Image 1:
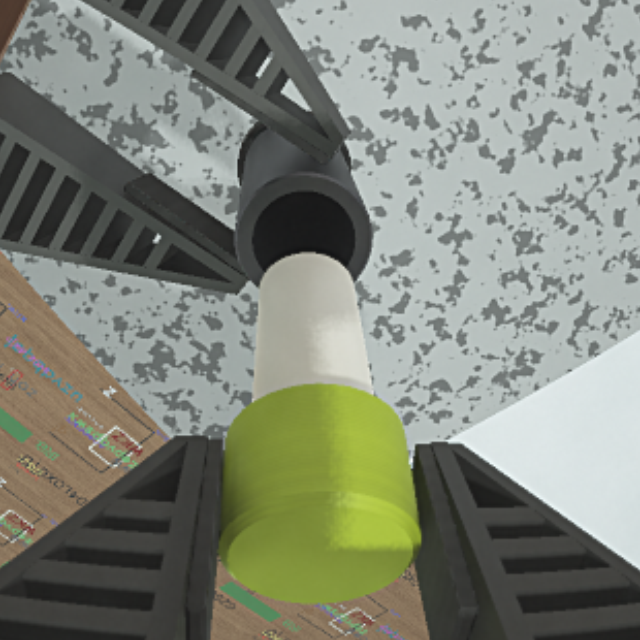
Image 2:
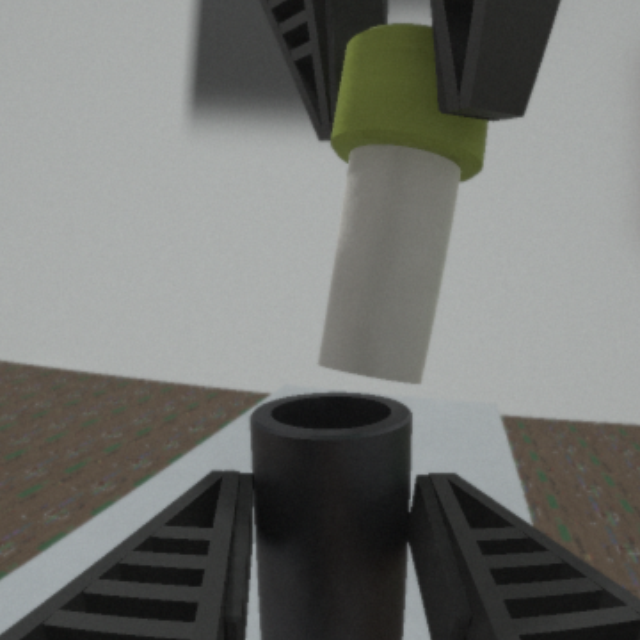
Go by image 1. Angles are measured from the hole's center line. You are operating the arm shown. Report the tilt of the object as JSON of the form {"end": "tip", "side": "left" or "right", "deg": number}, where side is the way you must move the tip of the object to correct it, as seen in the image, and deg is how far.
{"end": "tip", "side": "left", "deg": 2}

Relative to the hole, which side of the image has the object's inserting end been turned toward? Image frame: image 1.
Right

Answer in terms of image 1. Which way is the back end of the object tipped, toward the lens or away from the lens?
Away from the lens

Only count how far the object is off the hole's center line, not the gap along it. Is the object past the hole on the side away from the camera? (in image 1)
Yes

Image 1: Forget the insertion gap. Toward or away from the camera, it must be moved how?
Toward the camera
